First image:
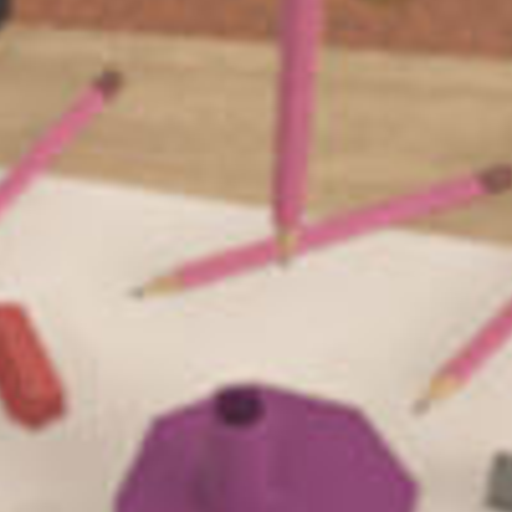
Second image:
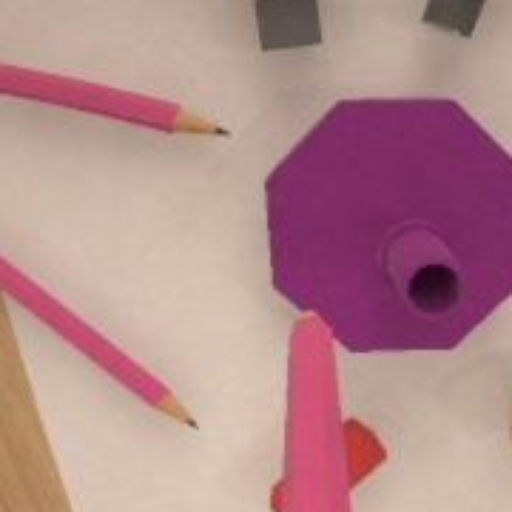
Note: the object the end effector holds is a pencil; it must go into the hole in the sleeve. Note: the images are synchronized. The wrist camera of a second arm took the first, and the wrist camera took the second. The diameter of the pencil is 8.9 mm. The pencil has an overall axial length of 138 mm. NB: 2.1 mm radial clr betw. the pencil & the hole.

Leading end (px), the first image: [284, 268]
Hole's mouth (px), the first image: [237, 407]
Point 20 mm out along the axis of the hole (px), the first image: [239, 350]
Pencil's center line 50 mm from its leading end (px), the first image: [295, 101]
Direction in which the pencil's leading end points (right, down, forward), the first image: [0.02, 0.68, 0.73]
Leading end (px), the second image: [309, 310]
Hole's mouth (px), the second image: [434, 289]
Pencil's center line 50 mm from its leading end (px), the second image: [312, 404]
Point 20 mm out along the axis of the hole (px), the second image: [448, 314]
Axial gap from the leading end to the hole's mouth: 19 mm
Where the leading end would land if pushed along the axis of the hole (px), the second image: [308, 287]
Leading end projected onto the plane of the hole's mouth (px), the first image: [280, 323]
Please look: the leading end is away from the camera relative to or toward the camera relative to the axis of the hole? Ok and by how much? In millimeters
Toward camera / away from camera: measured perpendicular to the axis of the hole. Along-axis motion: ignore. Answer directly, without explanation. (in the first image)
Away, 29 mm
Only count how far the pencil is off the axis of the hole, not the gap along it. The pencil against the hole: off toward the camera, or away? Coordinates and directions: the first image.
away
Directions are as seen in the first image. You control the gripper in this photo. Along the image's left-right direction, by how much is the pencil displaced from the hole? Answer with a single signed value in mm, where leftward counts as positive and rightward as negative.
-10 mm
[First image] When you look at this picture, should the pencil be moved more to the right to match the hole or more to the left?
left
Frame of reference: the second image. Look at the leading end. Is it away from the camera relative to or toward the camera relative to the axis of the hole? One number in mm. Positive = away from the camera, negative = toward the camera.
-10
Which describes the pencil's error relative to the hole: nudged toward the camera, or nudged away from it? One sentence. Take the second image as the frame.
It's nudged toward the camera.
